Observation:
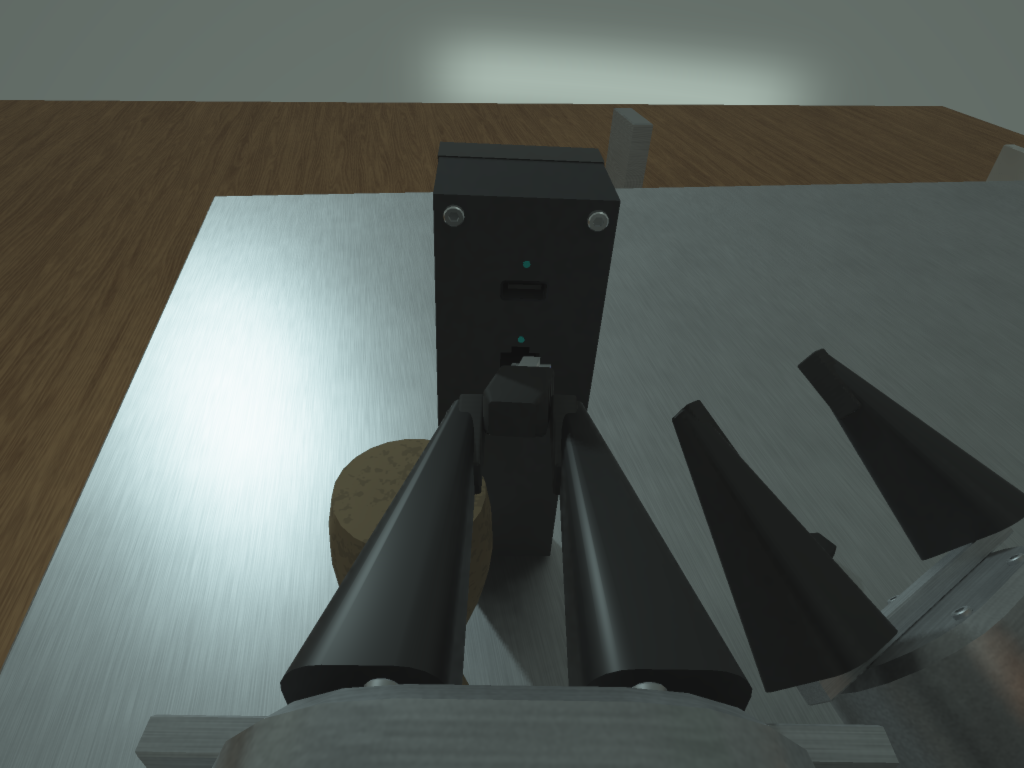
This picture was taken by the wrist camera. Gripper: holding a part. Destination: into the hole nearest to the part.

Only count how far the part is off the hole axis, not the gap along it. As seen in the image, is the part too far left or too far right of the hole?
Too far right
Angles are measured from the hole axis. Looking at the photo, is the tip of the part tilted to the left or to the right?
To the right.
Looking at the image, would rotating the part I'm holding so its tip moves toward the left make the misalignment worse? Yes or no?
No
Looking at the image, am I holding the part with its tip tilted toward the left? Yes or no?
No
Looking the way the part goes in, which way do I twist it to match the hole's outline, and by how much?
Clockwise, 3°
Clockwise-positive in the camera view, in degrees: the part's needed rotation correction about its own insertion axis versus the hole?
3°
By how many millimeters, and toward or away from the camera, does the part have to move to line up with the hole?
1.9 mm away from the camera.
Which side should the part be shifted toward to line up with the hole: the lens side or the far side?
the far side
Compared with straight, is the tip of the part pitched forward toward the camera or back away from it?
The tip is pitched back away from the camera.
